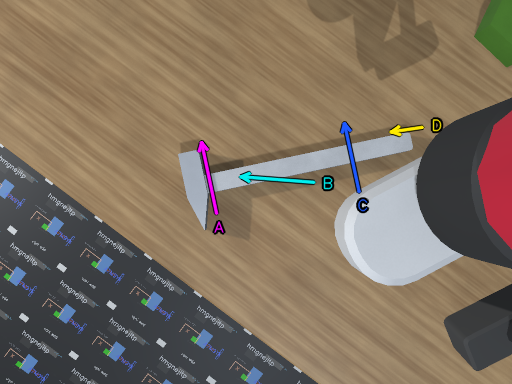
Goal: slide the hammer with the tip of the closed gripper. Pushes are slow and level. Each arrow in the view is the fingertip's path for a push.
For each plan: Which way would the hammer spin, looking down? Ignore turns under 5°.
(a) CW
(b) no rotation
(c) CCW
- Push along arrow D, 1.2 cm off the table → b
